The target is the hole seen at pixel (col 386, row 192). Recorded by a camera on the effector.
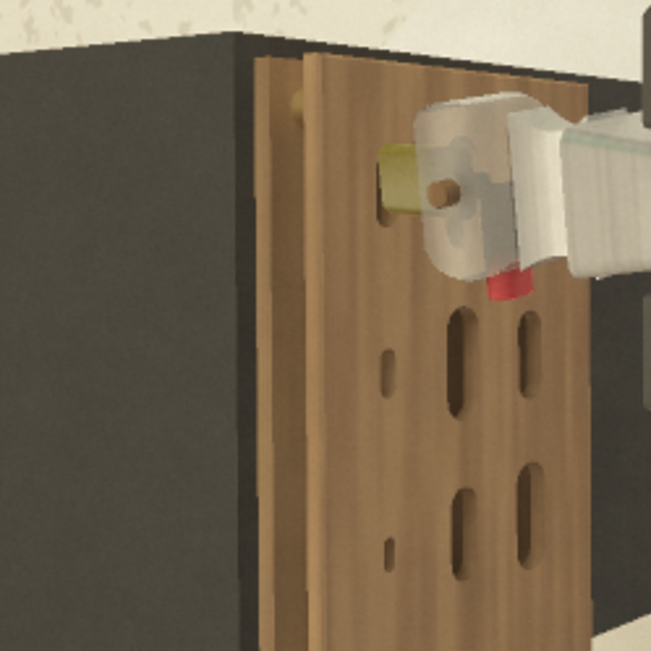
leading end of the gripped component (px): (388, 178)
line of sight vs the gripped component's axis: 42.6 deg
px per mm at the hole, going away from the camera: 6.5

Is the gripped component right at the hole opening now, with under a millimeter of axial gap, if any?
no
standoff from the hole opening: 13.0 mm
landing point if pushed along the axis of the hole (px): (300, 180)

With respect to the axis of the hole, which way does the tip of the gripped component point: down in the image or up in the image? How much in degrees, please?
up, 3.5 deg

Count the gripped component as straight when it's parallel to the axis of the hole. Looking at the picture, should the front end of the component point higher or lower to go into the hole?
lower

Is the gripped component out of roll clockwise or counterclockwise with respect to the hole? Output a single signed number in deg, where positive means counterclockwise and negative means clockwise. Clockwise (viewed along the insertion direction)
10.1

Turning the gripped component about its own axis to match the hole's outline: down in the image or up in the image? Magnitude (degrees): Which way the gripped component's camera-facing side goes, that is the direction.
up, 10.1 deg

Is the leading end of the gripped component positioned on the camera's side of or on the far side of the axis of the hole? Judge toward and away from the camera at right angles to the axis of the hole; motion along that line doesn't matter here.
camera's side

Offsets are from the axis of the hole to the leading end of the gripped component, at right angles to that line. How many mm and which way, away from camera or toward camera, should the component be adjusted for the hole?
12.5 mm away from the camera.
